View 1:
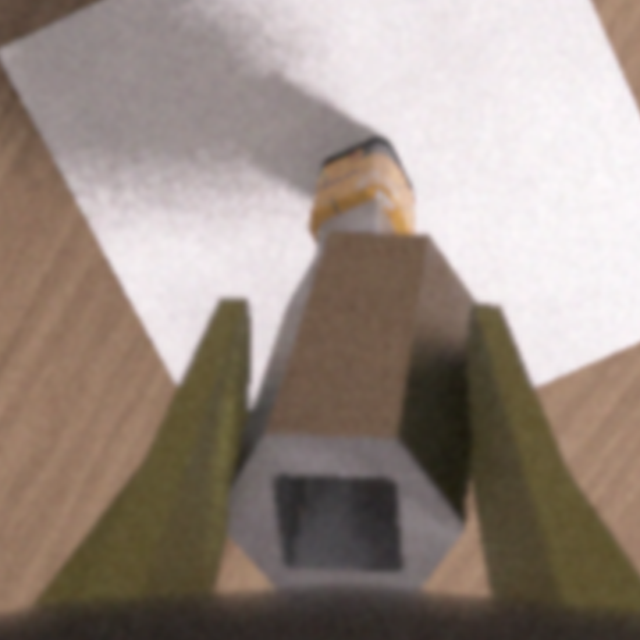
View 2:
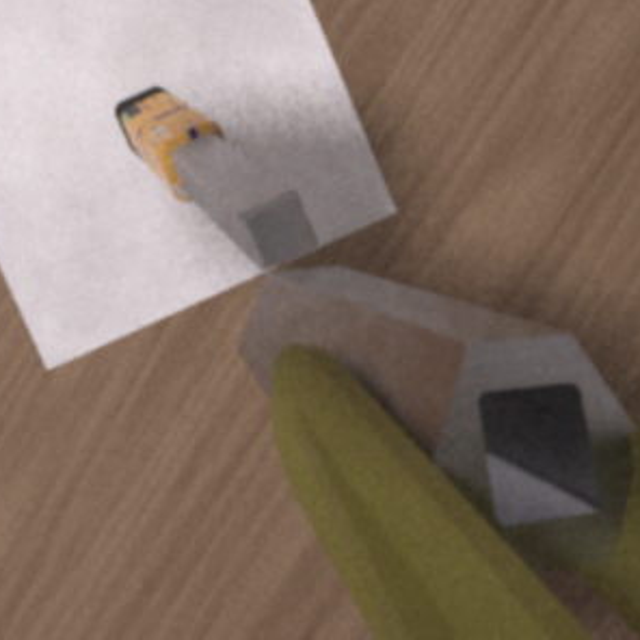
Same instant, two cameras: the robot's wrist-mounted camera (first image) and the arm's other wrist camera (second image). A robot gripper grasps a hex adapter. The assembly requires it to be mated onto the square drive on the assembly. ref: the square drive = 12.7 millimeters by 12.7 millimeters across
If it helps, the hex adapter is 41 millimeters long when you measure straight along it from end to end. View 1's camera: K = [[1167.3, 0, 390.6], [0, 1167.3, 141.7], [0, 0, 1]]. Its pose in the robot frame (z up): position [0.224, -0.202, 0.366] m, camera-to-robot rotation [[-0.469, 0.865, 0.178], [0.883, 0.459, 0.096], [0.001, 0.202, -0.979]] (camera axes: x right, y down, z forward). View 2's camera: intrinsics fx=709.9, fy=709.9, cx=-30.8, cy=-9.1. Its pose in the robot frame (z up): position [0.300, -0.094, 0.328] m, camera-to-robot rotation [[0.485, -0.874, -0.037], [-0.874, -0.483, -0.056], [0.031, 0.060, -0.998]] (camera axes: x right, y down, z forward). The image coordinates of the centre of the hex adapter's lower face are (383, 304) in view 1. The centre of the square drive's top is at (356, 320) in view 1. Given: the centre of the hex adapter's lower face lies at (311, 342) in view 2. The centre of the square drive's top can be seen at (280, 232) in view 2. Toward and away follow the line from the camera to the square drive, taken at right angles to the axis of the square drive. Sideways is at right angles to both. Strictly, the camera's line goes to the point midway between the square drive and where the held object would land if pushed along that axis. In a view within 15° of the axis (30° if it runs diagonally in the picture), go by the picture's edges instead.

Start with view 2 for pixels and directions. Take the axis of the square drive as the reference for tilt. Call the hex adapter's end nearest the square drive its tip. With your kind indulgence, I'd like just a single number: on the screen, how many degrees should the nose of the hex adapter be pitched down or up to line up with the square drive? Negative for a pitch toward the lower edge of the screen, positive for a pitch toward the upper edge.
+15°
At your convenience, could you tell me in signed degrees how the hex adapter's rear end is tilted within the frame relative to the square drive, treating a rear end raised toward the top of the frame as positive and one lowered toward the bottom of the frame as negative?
+15°
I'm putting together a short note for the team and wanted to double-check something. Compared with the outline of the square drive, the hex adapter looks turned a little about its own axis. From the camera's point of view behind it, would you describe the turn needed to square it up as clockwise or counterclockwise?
Counterclockwise
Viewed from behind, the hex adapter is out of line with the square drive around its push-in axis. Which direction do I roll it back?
Counterclockwise
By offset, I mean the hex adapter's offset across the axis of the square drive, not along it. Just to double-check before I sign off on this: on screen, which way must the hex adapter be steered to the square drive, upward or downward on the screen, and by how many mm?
Upward, 10.3 mm
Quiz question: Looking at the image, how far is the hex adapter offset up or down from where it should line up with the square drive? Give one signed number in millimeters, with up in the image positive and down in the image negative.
-10.3 mm
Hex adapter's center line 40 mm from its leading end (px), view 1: (339, 518)
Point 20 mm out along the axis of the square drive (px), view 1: (352, 371)
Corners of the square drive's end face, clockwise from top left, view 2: (244, 218), (295, 196), (315, 245), (265, 268)
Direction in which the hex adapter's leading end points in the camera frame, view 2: [-0.14, 0.19, 0.97]
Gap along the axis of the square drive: 21.0 mm
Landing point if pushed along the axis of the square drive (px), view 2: (255, 282)
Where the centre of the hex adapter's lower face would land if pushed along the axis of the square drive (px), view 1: (384, 258)
